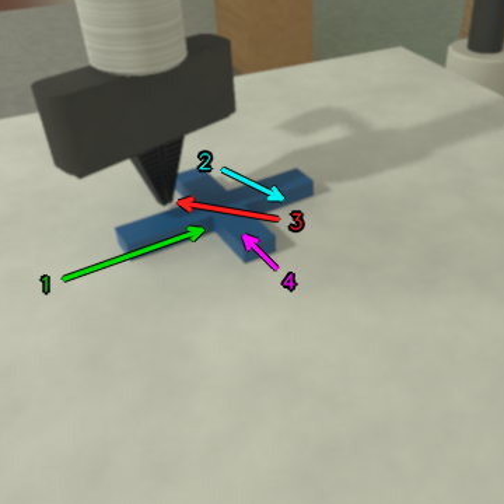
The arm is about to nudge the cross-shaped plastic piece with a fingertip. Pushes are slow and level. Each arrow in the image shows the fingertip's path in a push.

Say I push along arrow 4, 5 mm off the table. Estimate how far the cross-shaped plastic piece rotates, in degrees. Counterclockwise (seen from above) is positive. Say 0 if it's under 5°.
0
